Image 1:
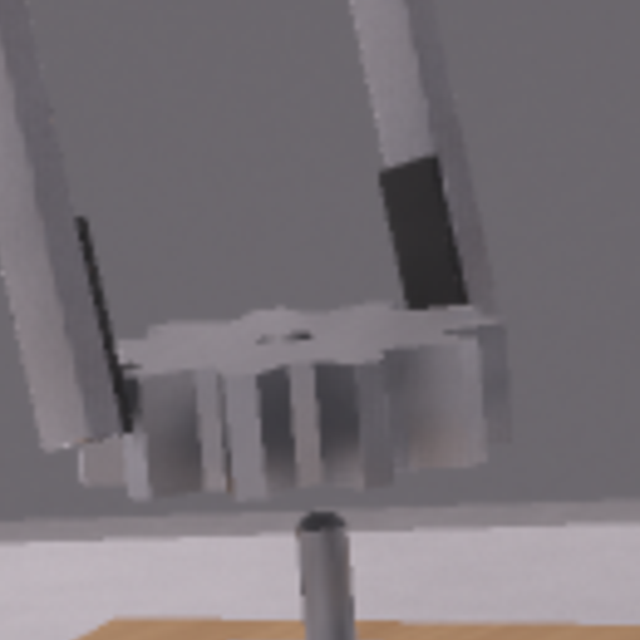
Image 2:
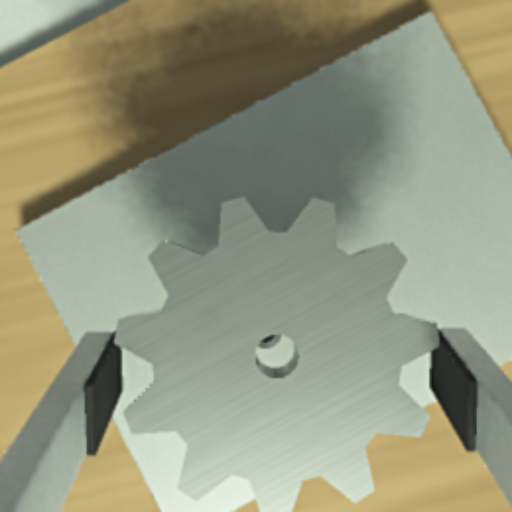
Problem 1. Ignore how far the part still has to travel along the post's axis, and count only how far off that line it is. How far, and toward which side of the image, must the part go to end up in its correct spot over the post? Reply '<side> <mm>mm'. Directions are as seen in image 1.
right 2.3mm
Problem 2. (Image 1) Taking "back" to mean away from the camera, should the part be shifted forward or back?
forward
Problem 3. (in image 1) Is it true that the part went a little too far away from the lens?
Yes
